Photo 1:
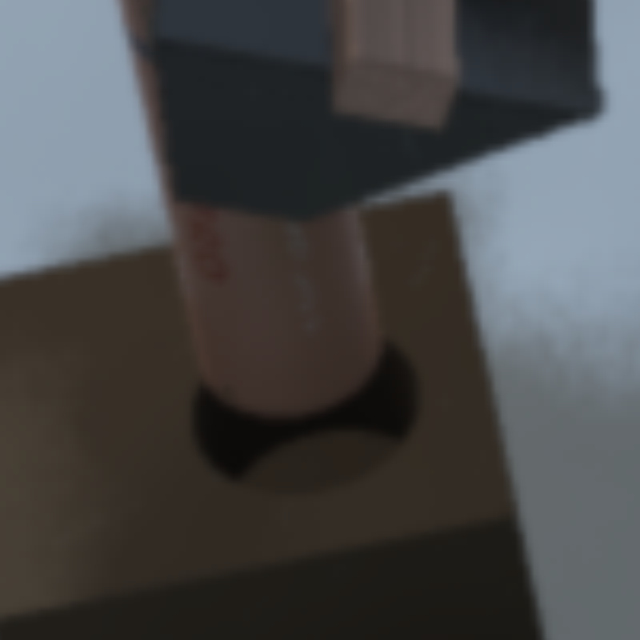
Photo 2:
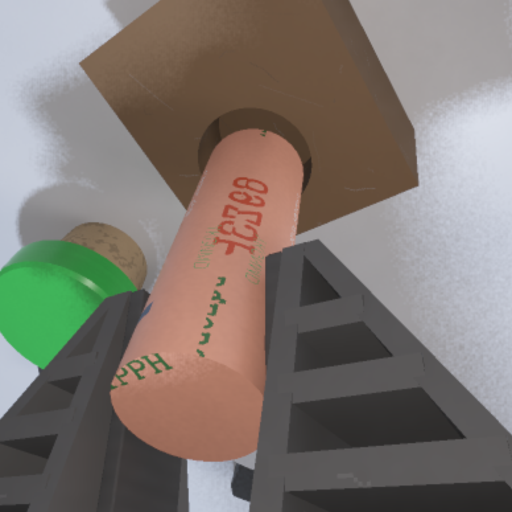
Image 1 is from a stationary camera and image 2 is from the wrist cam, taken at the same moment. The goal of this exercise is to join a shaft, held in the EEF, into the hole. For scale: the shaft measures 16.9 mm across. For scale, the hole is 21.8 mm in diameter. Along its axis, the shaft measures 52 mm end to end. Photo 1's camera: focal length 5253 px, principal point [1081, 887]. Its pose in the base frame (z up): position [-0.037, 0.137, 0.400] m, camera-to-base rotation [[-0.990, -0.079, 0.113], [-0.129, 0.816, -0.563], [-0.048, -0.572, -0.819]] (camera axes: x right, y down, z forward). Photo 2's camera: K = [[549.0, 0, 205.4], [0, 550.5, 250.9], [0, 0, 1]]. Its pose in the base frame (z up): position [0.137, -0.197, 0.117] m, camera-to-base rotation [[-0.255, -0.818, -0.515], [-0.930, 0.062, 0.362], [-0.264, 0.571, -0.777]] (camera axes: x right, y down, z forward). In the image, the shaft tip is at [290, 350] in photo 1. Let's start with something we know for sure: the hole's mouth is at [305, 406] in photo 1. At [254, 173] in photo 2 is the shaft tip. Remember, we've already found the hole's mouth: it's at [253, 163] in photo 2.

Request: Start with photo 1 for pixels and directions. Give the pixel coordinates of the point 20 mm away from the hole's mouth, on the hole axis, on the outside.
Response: [268, 265]
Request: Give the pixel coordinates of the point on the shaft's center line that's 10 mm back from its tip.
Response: [274, 274]
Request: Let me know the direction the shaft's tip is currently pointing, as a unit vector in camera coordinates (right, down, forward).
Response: [0.02, 0.62, 0.78]
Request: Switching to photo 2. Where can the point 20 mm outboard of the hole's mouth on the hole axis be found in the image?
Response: [228, 219]
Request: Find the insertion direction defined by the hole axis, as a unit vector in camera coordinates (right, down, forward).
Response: [0.26, -0.57, 0.78]
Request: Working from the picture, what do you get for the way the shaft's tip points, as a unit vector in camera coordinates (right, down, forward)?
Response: [0.20, -0.58, 0.79]
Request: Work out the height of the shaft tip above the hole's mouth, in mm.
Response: 6
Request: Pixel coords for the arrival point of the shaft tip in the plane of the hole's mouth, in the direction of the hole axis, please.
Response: [261, 158]
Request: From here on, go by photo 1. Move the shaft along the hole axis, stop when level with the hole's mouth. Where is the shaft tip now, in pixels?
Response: [301, 392]
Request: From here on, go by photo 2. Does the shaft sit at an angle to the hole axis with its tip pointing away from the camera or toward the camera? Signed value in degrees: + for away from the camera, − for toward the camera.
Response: 1
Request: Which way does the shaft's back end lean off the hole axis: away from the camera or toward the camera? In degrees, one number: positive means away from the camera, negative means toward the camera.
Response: -1
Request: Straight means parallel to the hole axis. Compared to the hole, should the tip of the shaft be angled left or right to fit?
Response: Right.
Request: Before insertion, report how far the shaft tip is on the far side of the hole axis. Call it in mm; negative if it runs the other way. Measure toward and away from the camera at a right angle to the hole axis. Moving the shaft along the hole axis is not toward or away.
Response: -2
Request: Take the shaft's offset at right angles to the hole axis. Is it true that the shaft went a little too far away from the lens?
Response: No
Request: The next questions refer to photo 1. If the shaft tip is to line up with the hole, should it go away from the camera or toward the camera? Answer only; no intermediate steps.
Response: Toward
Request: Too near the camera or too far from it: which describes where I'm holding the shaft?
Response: Too far from it.
